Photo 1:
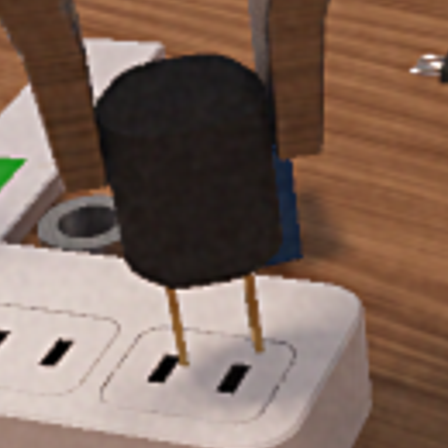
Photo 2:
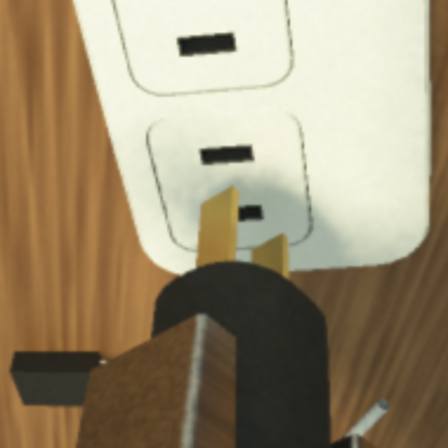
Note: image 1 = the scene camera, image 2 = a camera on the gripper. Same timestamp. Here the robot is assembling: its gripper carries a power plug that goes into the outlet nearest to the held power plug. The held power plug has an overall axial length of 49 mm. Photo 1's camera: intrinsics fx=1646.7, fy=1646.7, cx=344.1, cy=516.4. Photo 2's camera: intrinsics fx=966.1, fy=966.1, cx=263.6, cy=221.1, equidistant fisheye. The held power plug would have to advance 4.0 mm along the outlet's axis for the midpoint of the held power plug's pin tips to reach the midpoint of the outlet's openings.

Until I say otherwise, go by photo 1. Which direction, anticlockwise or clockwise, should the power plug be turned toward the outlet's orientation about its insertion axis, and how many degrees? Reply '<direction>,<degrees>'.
clockwise,31

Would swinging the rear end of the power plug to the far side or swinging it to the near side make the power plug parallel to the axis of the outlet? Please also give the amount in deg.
0°

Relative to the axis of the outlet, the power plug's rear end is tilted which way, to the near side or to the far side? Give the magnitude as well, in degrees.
0°

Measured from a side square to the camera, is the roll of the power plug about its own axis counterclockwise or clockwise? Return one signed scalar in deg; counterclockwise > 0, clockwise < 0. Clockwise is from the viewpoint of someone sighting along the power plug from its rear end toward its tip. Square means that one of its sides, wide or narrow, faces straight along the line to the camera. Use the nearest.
3
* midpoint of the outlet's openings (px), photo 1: (198, 373)
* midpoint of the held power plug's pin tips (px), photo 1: (220, 350)
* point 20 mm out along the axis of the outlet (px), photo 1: (181, 273)
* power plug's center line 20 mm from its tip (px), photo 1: (204, 248)
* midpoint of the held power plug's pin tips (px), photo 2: (245, 219)
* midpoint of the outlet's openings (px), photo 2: (232, 185)
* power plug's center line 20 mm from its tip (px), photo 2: (241, 316)
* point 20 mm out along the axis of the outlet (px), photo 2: (227, 279)
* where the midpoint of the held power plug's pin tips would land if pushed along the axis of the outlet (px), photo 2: (246, 201)
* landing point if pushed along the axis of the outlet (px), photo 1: (223, 370)

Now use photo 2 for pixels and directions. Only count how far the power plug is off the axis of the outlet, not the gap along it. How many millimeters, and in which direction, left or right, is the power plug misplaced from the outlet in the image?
2.3 mm, right
